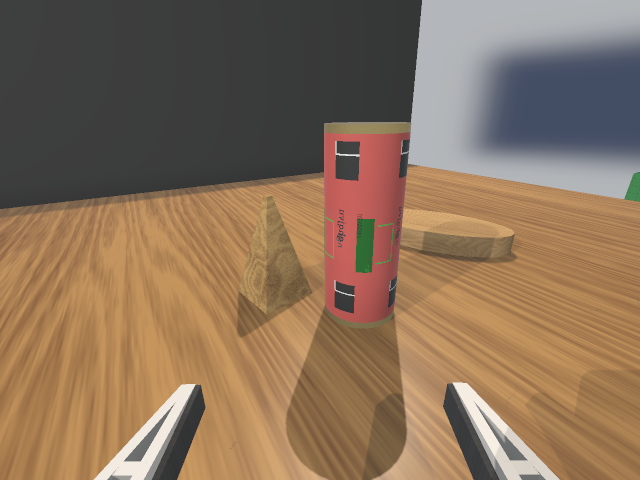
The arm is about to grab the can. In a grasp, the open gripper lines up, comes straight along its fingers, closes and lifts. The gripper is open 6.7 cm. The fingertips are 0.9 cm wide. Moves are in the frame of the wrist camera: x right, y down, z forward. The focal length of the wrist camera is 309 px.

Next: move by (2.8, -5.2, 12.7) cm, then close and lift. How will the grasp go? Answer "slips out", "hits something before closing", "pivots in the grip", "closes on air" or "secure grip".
secure grip
